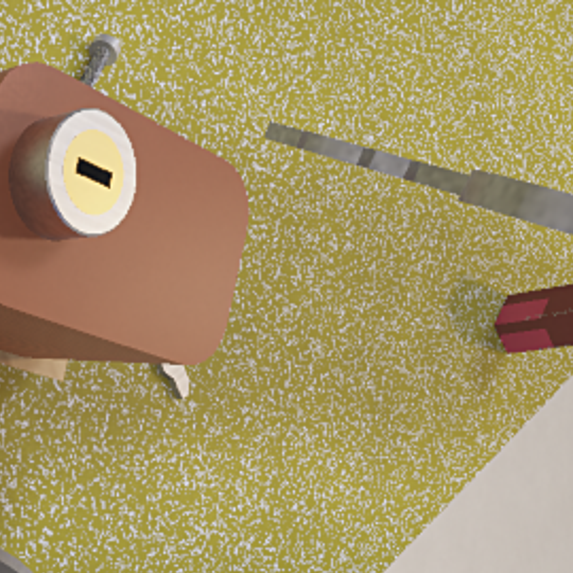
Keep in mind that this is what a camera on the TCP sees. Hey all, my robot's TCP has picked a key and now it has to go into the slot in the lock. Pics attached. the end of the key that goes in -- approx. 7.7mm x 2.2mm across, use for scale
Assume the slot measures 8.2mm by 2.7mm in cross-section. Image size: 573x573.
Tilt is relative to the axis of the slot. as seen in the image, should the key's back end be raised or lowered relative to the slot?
it should be raised.

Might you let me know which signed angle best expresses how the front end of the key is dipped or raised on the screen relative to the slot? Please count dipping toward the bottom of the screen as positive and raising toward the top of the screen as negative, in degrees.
-18°

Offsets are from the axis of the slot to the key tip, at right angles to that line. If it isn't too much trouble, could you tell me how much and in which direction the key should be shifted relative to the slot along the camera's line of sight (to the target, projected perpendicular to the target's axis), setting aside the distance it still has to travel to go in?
3 mm away from the camera

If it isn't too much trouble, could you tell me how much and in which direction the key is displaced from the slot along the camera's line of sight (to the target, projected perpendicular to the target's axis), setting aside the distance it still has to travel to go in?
3 mm toward the camera

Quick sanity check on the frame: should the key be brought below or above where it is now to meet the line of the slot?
Below

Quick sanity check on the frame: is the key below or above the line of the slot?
Above

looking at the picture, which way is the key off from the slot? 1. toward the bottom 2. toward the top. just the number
2

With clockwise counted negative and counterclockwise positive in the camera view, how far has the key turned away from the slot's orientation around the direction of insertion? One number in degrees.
+8°

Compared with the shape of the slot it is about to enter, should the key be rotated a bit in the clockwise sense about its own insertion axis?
Yes

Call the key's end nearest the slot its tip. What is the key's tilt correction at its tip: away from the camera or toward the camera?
The tip needs 11° toward the camera.

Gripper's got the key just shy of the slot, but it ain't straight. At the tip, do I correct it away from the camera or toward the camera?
Toward
